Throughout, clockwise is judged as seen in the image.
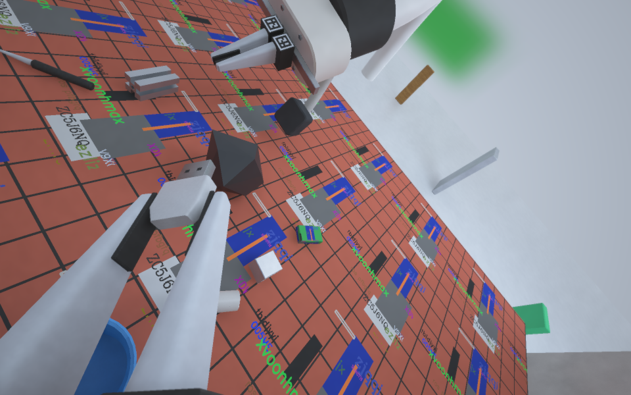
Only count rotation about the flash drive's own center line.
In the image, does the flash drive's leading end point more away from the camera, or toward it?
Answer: away

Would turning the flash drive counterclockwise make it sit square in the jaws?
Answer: no

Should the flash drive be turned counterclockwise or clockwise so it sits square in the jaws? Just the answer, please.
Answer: clockwise
